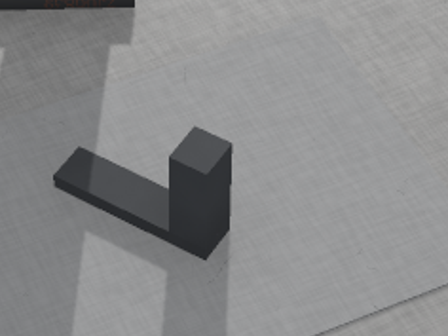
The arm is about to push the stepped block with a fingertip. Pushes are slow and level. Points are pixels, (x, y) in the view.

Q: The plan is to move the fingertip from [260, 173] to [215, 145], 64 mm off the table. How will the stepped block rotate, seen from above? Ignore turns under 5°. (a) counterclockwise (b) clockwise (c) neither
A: a
